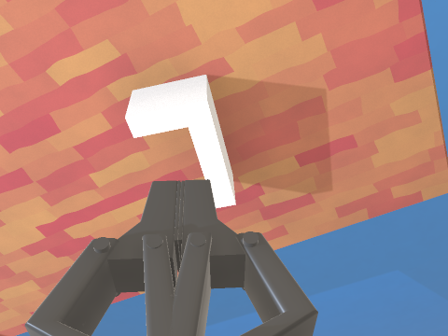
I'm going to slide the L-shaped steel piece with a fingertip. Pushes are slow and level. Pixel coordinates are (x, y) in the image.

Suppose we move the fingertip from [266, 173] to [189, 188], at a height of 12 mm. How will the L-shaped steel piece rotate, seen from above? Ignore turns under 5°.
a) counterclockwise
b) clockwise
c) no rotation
b
